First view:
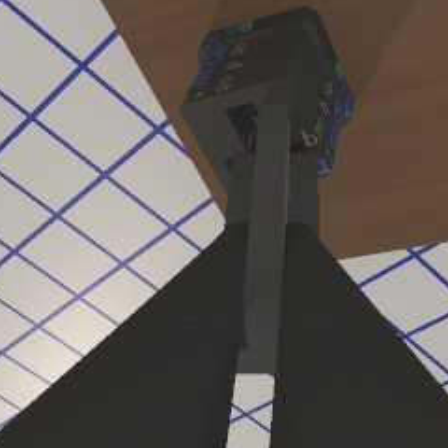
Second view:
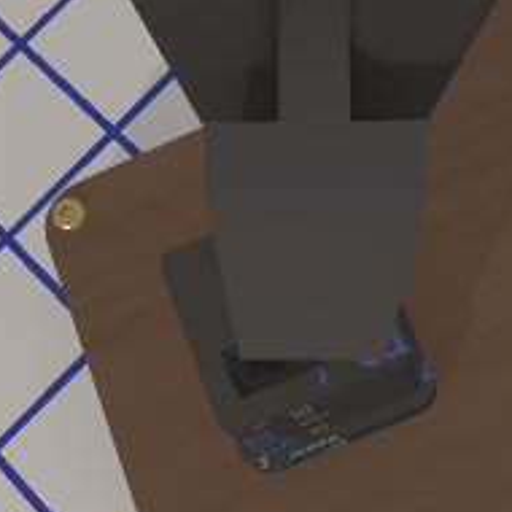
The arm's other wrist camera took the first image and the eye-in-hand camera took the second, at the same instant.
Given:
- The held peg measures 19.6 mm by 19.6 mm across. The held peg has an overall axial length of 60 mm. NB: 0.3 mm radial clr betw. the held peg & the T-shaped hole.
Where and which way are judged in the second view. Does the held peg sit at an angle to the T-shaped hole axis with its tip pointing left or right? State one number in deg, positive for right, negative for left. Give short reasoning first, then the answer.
Tip at (312, 290)
50 mm back along its center line: (313, 135)
If it were straight, that would be at (235, 156)
The difference has a component of 77.9 px right
At about 10.09 px/mm, that's 77.9 / 10.09 = 7.7 mm
Its back end leans asin(7.7 / 50) = 9° that way, so its tip points left
Final answer: -9
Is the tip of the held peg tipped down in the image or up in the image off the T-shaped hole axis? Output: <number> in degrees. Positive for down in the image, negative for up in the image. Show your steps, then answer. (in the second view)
Tip at (312, 290)
50 mm back along its center line: (313, 135)
If it were straight, that would be at (235, 156)
The difference has a component of 17.7 px up in the image
At about 9.52 px/mm, that's 17.7 / 9.52 = 1.9 mm
Its back end leans asin(1.9 / 50) = 2° that way, so its tip points down in the image
Final answer: 2
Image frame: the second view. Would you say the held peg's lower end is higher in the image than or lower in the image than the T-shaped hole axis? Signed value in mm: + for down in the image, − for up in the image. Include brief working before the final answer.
Tip at (312, 290), T-shaped hole at (280, 305)
Gap along the axis ≈ 1.5 mm
Pushed straight in, it lands at (314, 293)
Its miss has a component of 10.8 px up in the image
Scale that way ≈ 6.99 px/mm
Offset = 10.8 / 6.99 = 1.5 mm
Final answer: -1.5
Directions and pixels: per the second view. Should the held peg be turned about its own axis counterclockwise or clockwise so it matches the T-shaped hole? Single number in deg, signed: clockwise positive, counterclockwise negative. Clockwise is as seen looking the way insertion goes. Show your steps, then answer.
Across its tip, its midline runs from (241, 290) to (384, 289)
Matched to the T-shaped hole, that would run from (245, 314) to (379, 265)
So it's rolled about 21° clockwise
Final answer: -21
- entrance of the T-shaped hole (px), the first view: (256, 141)
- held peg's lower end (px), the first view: (275, 141)
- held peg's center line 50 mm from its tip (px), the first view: (266, 297)
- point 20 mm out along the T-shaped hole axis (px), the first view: (237, 196)
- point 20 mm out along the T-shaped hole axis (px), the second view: (252, 265)
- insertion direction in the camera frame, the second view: [0.21, 0.26, 0.94]
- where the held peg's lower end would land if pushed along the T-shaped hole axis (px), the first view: (276, 137)
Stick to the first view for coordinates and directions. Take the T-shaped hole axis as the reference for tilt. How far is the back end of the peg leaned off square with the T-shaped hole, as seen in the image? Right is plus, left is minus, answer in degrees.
8°
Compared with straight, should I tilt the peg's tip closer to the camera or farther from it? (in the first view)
Closer to the camera.
